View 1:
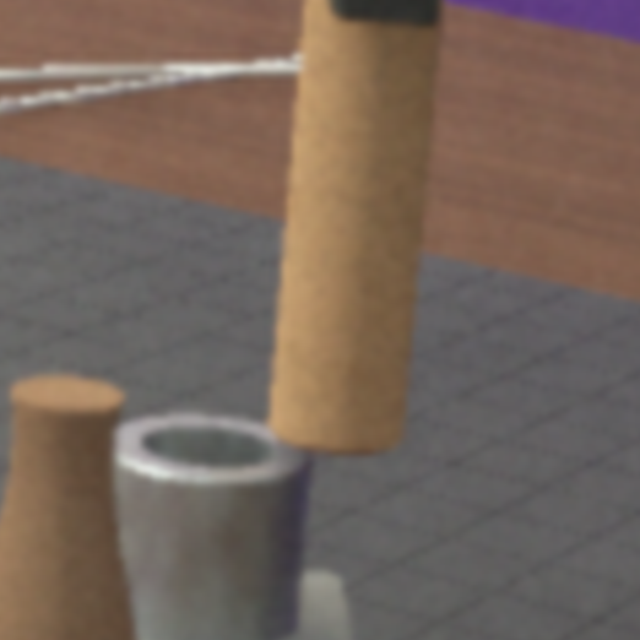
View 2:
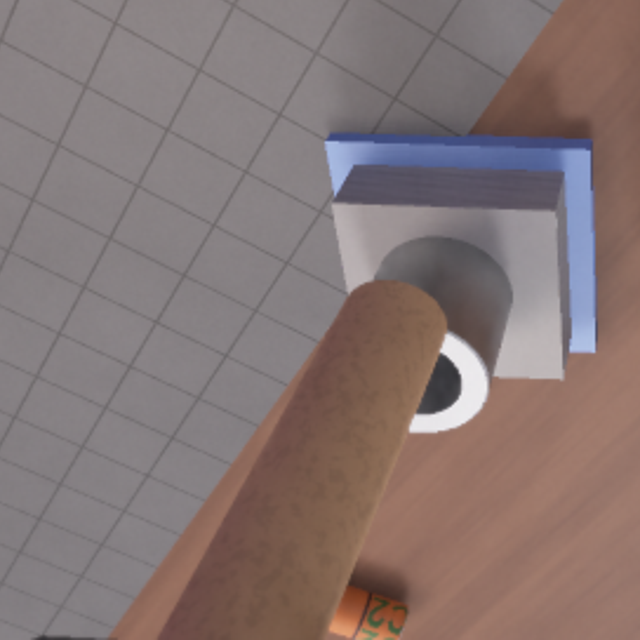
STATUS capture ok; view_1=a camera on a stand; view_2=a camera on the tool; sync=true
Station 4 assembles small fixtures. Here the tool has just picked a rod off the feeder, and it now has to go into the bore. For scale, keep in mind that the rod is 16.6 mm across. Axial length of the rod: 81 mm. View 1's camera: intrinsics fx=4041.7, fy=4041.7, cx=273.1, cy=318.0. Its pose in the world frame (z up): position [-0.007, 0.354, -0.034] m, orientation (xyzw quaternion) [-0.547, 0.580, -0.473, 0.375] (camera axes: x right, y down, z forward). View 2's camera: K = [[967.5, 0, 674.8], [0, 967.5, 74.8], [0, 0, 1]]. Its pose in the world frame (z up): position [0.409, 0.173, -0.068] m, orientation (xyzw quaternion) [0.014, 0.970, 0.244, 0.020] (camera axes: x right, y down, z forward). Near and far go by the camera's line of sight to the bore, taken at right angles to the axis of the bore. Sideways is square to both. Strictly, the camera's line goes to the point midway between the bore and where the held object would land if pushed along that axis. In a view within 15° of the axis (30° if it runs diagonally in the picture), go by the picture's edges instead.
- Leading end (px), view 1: [335, 438]
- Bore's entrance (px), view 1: [209, 446]
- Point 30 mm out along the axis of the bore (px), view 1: [228, 209]
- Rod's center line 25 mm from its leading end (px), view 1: [353, 240]
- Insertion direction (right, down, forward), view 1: [-0.08, 0.96, 0.27]
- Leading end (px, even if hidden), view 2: [397, 317]
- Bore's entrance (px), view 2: [412, 379]
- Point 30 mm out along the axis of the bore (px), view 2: [354, 540]
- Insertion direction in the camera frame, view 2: [0.03, -0.47, 0.88]
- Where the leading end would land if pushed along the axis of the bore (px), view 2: [400, 308]
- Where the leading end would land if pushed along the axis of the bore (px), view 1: [334, 453]
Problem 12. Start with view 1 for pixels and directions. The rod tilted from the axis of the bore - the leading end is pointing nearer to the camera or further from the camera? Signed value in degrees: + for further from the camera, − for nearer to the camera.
-2
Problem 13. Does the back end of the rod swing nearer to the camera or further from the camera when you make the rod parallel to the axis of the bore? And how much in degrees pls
2° nearer
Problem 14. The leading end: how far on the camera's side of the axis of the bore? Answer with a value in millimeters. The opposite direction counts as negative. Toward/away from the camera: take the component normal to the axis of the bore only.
-1.6
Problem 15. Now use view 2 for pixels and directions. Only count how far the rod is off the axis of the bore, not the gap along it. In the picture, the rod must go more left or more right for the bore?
More right
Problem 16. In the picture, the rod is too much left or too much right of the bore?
Too much left
